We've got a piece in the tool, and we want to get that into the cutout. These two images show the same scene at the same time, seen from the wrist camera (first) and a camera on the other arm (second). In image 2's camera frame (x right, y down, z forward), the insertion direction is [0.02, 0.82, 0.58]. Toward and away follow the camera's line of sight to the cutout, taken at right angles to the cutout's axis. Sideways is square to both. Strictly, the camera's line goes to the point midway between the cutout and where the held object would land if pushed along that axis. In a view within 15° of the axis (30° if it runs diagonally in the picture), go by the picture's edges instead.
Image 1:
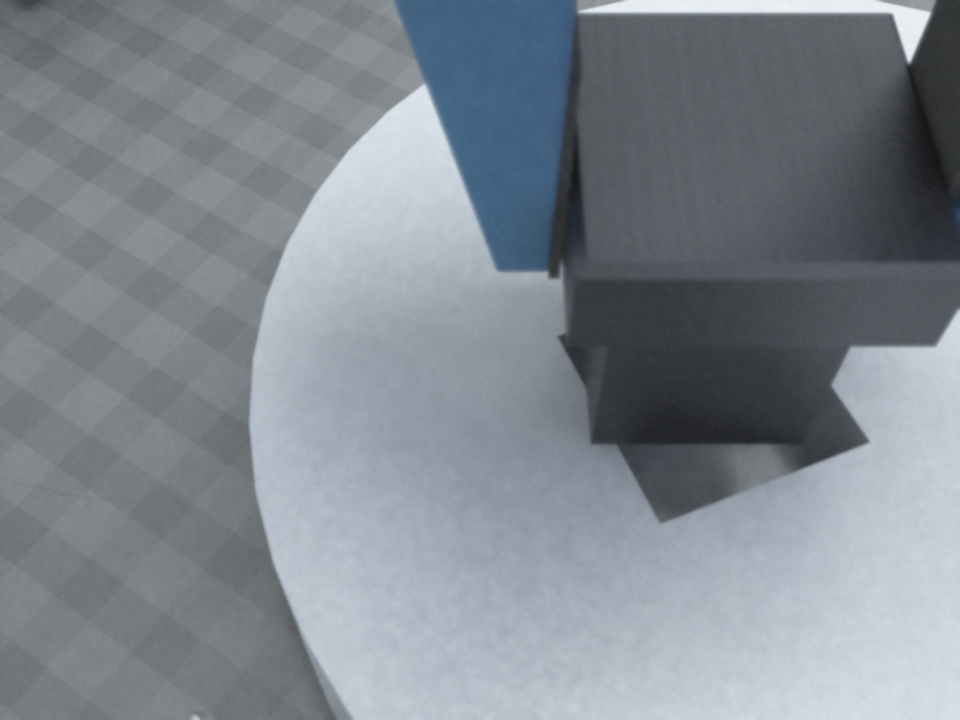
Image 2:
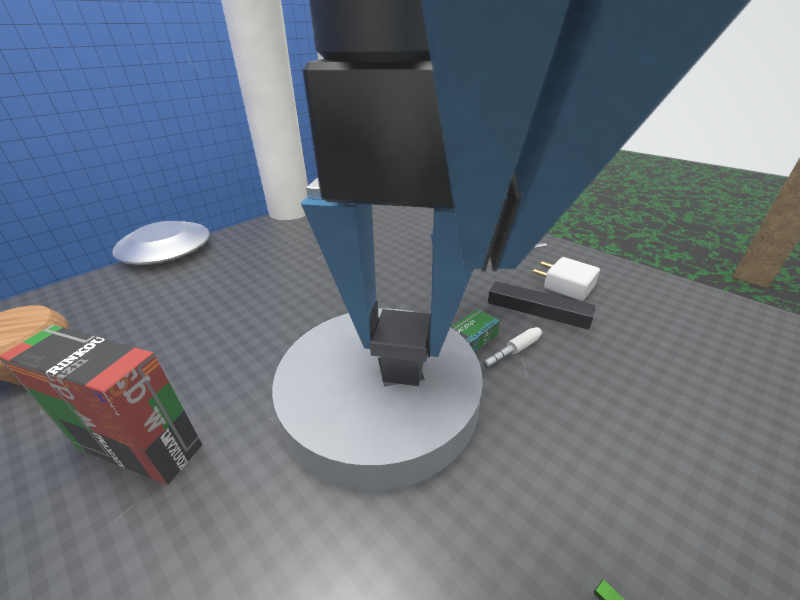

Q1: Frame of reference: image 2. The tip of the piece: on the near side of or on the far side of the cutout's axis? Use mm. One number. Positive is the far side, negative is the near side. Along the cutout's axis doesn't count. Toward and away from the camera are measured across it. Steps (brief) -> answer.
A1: Image 2: bottom at [403, 370], cutout at [400, 368]
Image 1: bottom at [684, 356], cutout at [708, 387]
Let g be the gap along the axis, d the offset away from image 2's camera, and s the offset to the right in image 2
s ≈ 2.1 mm
In image 2 it looks -1.4 mm out along the axis: 0.7 g + 0.71 d = -1.4
In image 1 it looks 2.6 mm out along the axis: 0.56 g - 0.69 d - 0.46 s = 2.6
Solving: g = 1.8 mm, d = -3.7 mm
=> -3.7
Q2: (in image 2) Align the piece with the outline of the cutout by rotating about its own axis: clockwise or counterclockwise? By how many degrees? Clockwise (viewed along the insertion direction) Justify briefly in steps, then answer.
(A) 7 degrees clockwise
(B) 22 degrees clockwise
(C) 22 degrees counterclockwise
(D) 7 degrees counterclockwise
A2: Across its bottom, its midline runs from [386, 368] to [421, 372]
Matched to the cutout, that would run from [386, 373] to [421, 367]
So it's rolled about 22° clockwise
=> C
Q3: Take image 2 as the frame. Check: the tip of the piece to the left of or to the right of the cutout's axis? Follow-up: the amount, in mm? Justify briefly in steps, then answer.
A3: Bottom at [403, 370], cutout at [400, 368]
Gap along the axis ≈ 1.7 mm
Pushed straight in, it lands at [403, 372]
Its miss has a component of 3.1 px right
Scale that way ≈ 1.51 px/mm
Offset = 3.1 / 1.51 = 2.1 mm
=> 2.1 mm right
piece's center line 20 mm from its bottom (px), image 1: [715, 248]
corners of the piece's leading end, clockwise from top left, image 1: [579, 277], [770, 277], [801, 444], [590, 444]
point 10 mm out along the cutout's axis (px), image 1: [725, 339]
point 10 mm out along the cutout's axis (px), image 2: [400, 357]
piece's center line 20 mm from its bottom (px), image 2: [403, 347]
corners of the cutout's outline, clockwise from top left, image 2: [377, 357], [415, 351], [425, 379], [384, 386]
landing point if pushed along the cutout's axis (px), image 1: [682, 364]
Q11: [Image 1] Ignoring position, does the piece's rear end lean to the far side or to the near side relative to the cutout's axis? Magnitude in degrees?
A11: 0 degrees
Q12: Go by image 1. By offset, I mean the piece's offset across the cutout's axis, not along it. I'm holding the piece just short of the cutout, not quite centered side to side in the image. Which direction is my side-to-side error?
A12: Leftward.
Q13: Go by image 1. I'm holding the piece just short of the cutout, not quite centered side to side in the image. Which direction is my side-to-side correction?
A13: Rightward.
